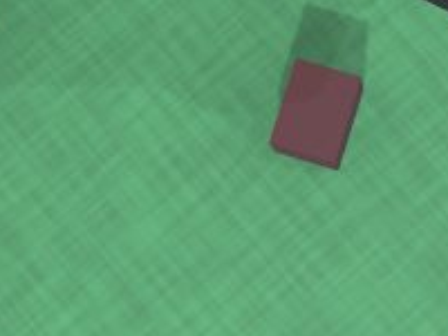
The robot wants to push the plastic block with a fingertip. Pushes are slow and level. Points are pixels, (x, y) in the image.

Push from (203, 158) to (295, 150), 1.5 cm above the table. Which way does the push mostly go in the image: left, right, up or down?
right

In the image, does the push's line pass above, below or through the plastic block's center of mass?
Below it

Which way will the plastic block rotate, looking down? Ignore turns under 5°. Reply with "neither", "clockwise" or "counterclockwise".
counterclockwise
